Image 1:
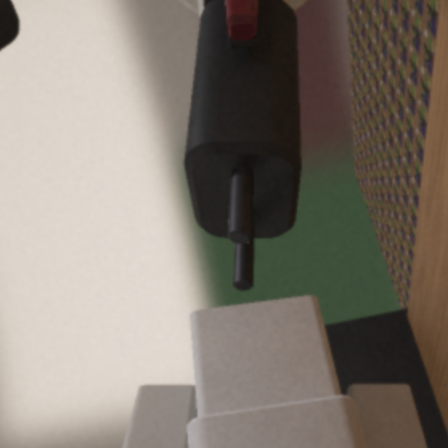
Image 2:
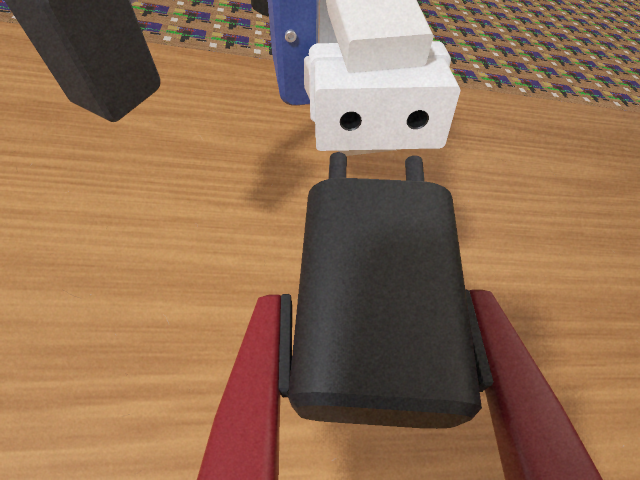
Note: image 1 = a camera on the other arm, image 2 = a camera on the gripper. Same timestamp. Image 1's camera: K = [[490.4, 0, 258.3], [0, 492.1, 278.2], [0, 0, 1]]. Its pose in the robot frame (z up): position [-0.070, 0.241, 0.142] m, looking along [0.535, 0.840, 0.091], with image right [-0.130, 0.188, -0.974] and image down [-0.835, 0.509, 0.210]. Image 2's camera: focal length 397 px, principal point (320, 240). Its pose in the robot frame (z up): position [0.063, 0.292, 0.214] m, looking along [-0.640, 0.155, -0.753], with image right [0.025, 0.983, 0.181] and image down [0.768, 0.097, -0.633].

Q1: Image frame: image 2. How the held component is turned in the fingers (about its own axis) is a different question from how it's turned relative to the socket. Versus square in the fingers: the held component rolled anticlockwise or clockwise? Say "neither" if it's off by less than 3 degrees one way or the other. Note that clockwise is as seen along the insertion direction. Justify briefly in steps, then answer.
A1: Across its tip, its midline runs from (330, 156) to (421, 160)
Square in the fingers, that would run from (330, 156) to (421, 160)
So it's rolled about 0°
=> neither
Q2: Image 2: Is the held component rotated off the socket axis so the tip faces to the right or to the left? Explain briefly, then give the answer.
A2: Tip at (375, 158)
50 mm back along its center line: (378, 356)
If it were straight, that would be at (411, 339)
The difference has a component of 37.4 px to the left
At about 5.6 px/mm, that's 37.4 / 5.6 = 6.7 mm
Its back end leans asin(6.7 / 50) = 8° that way, so its tip points to the right
=> Right
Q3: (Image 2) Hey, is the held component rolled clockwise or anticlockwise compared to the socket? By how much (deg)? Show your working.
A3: Across its tip, its midline runs from (330, 156) to (421, 160)
Matched to the socket, that would run from (330, 156) to (421, 160)
So it's rolled about 0°
=> 0 degrees
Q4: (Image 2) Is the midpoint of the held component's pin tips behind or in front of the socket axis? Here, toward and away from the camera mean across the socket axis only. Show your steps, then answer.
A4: Image 2: tip at (375, 158), socket at (384, 120)
Image 1: tip at (241, 265), socket at (255, 355)
Let g be the gap along the axis, d the offset away from image 2's camera, and s the offset to the right in image 2
s ≈ -4.2 mm
In image 2 it looks 8.3 mm out along the axis: 0.56 g + 0.83 d + 0.03 s = 8.3
In image 1 it looks 17.5 mm out along the axis: 0.92 g - 0.13 d - 0.38 s = 17.5
Solving: g = 17.1 mm, d = -1.4 mm
=> In front
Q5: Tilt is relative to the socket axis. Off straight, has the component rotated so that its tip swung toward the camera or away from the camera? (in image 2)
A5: Toward the camera
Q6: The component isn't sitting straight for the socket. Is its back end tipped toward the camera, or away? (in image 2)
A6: Away
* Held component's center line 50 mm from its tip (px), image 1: (248, 84)
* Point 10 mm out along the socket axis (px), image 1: (247, 308)
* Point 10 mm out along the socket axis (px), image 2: (389, 141)
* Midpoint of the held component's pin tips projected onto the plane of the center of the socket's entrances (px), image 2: (368, 120)
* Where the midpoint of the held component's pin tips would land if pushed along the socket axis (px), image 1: (254, 345)
